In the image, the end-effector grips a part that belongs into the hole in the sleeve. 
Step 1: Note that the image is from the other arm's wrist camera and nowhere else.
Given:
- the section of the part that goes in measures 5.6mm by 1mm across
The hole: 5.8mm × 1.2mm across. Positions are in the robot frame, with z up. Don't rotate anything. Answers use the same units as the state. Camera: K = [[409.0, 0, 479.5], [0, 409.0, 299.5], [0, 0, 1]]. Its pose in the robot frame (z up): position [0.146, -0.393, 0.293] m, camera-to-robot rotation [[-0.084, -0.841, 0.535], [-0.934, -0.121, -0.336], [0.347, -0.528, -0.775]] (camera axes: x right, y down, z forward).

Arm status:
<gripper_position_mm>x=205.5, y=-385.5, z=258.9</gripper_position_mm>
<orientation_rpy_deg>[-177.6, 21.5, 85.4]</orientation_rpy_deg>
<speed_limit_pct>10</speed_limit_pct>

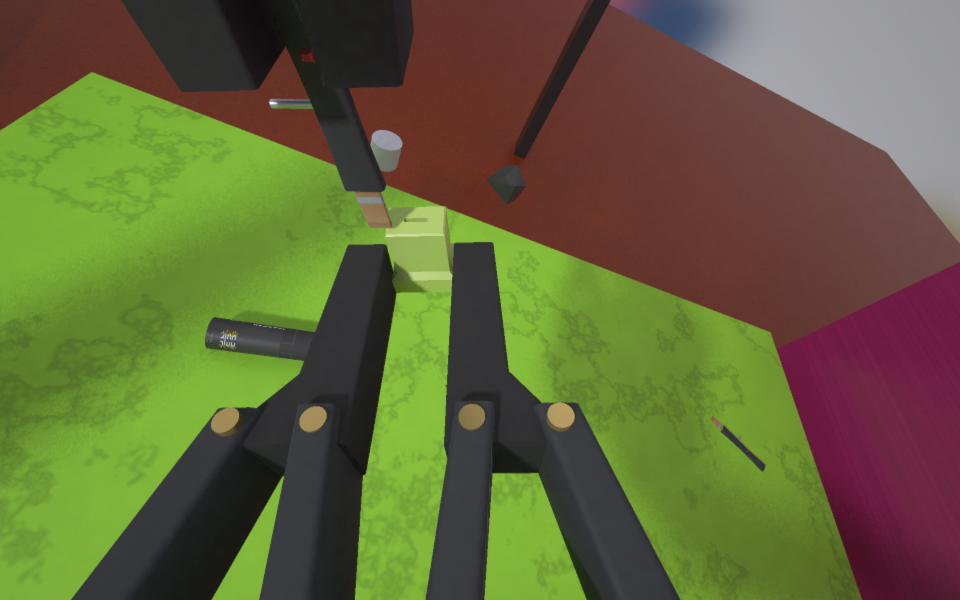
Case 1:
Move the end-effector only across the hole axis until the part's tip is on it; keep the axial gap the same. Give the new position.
x=207.7, y=-392.9, z=261.9
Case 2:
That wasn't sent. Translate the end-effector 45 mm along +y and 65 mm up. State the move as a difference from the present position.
x=0.0, y=45.0, z=65.0
